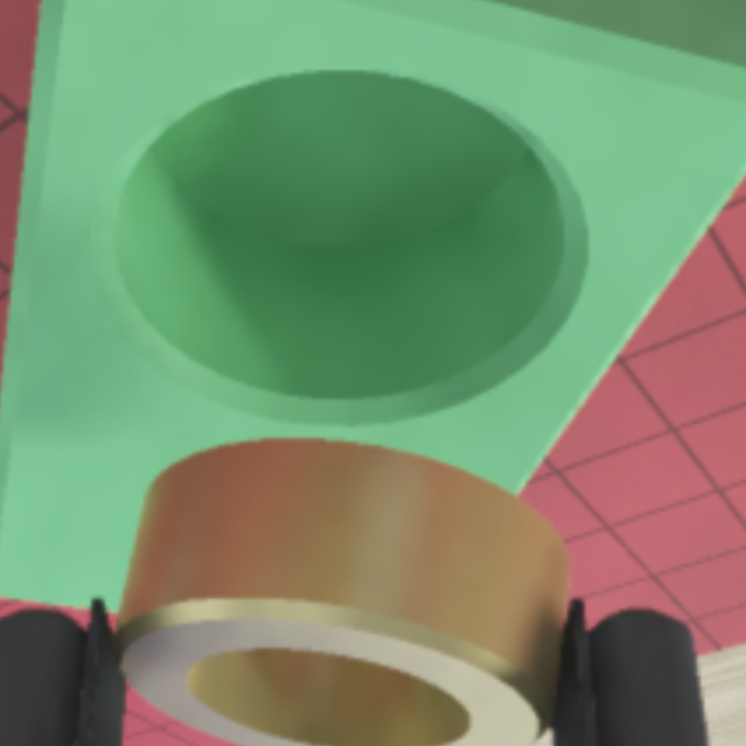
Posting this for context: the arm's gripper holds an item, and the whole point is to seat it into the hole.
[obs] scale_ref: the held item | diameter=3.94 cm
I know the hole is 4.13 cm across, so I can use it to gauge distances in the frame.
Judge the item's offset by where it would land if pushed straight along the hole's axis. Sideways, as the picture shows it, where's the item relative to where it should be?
Too far right
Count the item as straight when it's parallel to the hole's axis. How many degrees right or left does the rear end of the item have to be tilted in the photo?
9° right.
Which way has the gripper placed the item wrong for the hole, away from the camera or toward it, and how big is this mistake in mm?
Away from the camera, 11.1 mm.
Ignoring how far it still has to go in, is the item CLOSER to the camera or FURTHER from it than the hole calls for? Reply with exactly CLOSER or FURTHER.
FURTHER
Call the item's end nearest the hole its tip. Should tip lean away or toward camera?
away
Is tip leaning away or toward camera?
toward
